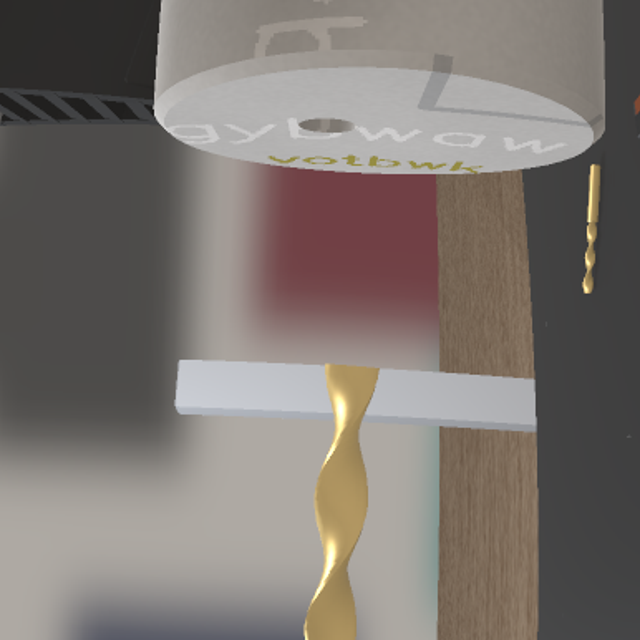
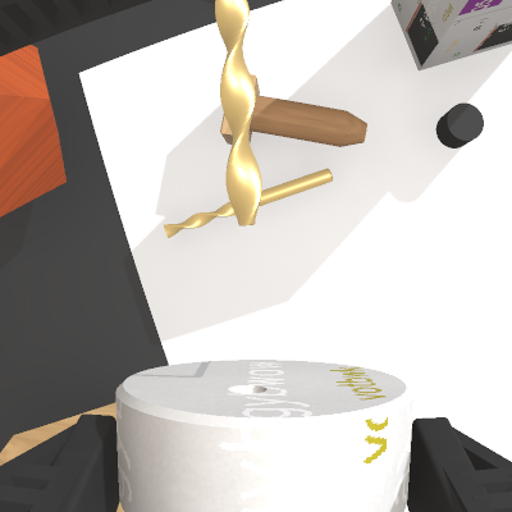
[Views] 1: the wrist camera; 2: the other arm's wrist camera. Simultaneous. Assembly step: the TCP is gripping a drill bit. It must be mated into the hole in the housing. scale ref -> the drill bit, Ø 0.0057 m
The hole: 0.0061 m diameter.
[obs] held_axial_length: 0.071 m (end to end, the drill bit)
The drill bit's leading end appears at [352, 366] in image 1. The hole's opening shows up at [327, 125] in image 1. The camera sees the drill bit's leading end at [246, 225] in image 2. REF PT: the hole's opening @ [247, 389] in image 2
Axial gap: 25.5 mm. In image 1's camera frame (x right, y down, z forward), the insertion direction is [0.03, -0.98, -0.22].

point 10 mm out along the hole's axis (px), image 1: [324, 217]
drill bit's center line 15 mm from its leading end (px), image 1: [340, 508]
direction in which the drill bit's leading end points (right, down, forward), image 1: [0.08, -0.99, -0.14]
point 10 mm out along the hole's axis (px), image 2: [247, 325]
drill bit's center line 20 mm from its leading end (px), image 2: [238, 101]
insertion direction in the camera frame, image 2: [-0.01, 1.00, -0.05]
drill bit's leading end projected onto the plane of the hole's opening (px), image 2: [245, 384]
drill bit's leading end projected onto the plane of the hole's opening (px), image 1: [360, 126]
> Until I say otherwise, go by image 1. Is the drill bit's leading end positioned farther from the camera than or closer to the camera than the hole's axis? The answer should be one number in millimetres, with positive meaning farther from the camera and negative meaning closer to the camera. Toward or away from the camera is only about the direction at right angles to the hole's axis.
-0.3
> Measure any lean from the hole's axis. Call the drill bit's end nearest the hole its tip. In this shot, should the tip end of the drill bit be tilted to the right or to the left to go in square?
It should be tilted to the left.
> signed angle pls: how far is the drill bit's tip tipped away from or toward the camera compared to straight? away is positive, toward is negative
+4.5°
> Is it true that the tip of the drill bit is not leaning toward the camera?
Yes
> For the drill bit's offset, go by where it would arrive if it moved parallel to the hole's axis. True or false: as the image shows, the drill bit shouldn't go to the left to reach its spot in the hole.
False
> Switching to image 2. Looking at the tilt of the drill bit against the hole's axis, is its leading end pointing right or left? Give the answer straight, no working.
right
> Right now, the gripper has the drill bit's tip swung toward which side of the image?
Right
